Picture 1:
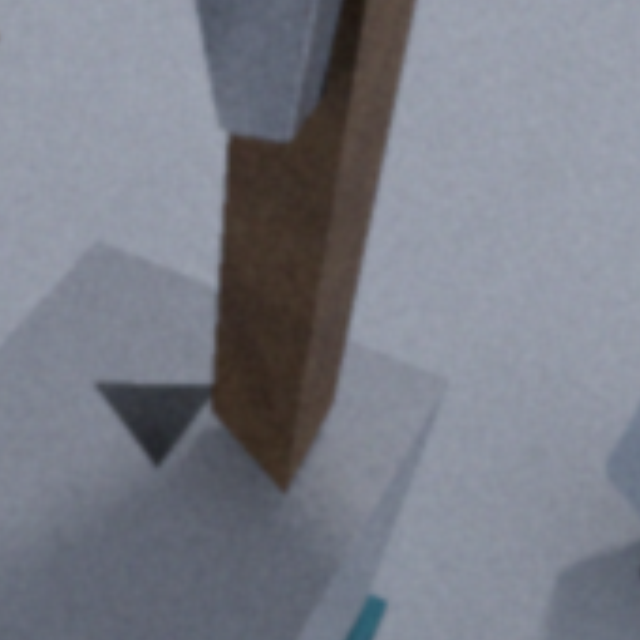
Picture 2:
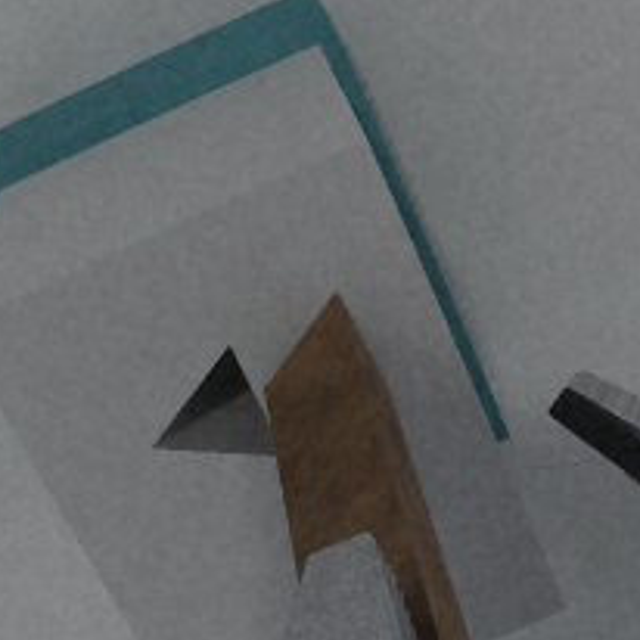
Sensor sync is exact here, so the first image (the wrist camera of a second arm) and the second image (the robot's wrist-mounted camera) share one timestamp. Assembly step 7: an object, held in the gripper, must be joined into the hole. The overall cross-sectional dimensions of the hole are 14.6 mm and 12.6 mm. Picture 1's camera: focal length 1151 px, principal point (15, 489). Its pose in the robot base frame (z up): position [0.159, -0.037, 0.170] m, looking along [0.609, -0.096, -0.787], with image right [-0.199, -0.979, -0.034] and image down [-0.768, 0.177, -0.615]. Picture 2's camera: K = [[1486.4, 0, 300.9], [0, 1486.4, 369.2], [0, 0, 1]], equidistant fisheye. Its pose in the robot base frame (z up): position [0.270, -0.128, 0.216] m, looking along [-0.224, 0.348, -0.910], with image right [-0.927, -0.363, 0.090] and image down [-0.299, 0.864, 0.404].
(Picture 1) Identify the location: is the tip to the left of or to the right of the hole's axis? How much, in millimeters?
13 mm right

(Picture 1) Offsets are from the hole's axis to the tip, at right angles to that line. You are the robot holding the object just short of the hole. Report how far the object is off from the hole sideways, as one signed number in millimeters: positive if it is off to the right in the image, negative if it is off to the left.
+13 mm

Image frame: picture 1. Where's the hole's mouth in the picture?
(156, 411)

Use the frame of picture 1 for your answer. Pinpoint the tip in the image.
(275, 435)

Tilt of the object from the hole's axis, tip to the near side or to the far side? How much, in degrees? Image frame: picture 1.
5° to the far side

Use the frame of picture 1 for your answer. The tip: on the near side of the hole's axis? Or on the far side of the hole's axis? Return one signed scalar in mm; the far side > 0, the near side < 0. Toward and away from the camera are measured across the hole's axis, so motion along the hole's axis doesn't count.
-3

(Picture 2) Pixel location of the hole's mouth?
(222, 417)

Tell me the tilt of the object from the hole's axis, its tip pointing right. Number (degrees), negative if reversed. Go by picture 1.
3

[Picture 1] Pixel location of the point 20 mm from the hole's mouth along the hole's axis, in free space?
(169, 274)

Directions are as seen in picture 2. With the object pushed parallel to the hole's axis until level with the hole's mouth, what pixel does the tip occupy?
(328, 350)

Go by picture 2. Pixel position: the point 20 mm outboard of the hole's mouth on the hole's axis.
(231, 509)

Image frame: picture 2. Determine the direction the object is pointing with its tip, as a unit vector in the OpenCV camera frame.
[-0.11, -0.49, 0.87]

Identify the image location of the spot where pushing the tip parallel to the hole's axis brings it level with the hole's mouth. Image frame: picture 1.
(273, 446)

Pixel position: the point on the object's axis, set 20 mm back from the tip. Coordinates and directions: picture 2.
(357, 461)

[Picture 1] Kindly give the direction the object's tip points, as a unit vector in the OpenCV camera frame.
[0.10, 0.56, 0.82]

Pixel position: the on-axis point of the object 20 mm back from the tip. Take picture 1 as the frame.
(294, 307)

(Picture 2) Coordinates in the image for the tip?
(330, 356)
